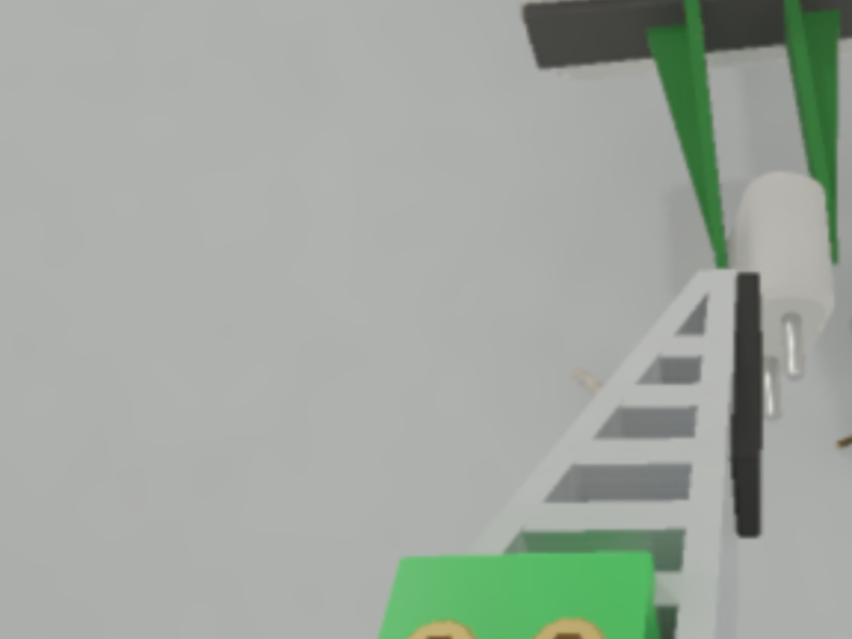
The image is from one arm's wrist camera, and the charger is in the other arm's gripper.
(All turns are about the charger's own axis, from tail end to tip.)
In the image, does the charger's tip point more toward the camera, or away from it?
Toward

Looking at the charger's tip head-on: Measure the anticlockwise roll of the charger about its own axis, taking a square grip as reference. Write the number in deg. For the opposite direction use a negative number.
-17

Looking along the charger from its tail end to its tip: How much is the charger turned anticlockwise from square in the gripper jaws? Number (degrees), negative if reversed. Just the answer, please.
+17

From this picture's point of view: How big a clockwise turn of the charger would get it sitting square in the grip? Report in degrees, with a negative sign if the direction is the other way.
-17

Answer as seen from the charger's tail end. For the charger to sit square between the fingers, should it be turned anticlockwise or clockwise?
Clockwise
